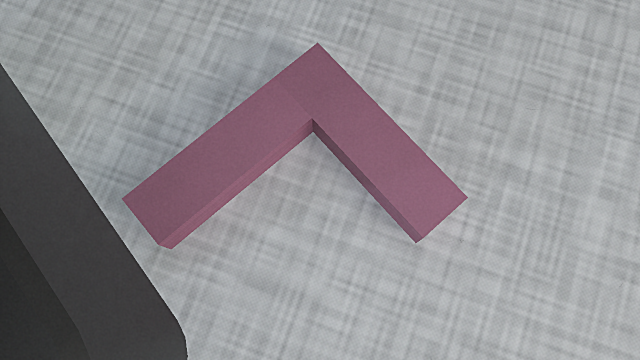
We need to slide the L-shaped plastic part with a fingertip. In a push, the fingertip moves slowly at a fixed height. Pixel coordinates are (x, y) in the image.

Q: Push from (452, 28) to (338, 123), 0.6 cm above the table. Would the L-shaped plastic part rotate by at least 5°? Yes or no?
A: No
